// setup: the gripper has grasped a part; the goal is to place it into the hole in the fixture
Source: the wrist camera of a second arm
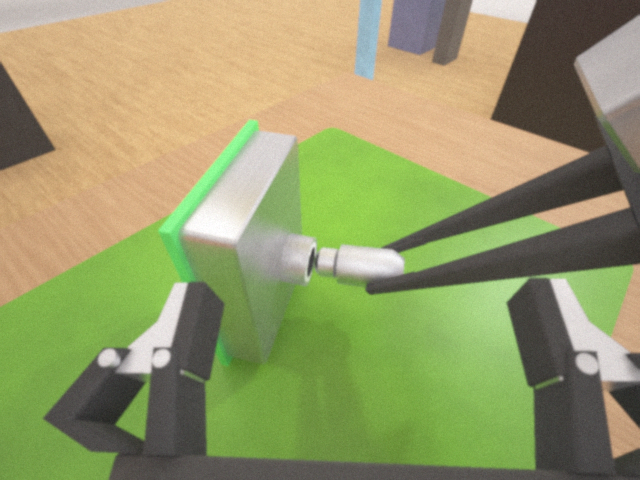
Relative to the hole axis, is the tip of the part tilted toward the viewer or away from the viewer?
Away
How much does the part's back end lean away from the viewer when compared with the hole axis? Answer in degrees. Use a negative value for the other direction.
-5
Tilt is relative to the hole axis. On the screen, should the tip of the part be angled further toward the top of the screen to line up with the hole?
Yes
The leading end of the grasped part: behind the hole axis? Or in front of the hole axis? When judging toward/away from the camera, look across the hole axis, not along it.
Behind
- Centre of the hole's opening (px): [311, 261]
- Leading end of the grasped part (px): [317, 261]
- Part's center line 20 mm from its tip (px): [350, 265]
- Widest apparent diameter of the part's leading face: 20 px
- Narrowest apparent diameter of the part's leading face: 5 px
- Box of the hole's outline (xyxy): [306, 246, 314, 277]
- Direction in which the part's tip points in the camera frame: [-0.97, -0.10, 0.22]
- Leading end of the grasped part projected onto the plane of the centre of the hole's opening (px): [314, 260]
